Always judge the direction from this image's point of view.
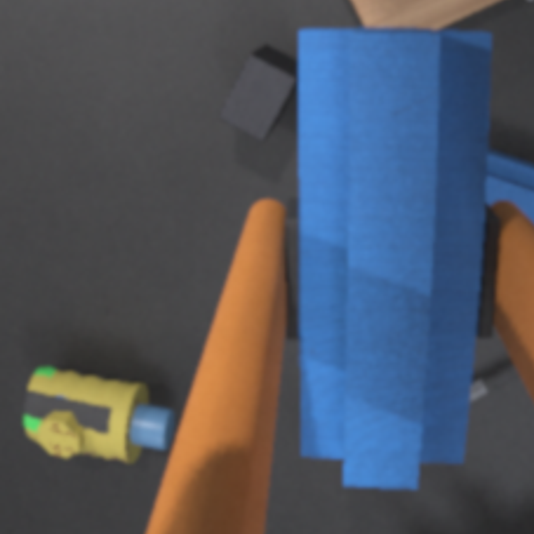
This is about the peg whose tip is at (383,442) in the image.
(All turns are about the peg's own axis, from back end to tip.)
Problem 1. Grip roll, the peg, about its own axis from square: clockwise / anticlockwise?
clockwise
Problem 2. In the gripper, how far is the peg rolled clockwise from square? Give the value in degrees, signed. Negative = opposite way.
6.0
